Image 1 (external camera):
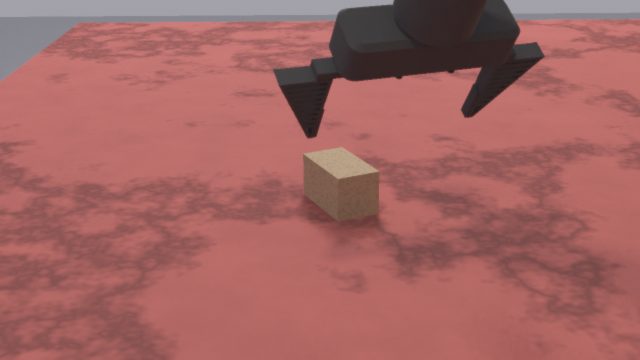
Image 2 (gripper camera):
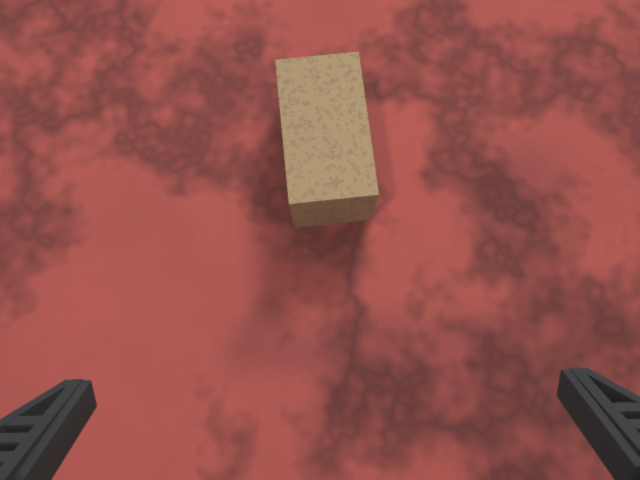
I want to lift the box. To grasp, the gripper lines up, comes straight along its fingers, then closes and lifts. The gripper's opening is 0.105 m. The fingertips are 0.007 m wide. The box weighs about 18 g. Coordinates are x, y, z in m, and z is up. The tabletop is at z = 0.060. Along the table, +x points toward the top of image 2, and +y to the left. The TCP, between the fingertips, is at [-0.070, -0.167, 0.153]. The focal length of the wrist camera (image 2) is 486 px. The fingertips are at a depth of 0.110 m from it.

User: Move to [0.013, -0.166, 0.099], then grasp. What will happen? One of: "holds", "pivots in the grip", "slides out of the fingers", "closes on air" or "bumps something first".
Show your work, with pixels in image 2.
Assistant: Open fingertips: [184, 152] and [464, 145]
Their height above the table: 0.039 m
Way in: clear.
Between the pads: nothing. They close 0.004 m short of it.
Answer: closes on air

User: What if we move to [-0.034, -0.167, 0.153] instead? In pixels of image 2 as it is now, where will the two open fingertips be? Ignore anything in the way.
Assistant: [111, 237] and [540, 227]

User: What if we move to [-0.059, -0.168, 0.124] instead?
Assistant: [148, 344] and [510, 336]

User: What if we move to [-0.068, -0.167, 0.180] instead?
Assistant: [26, 387] and [627, 373]

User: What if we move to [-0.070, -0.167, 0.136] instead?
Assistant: [125, 387] and [527, 378]
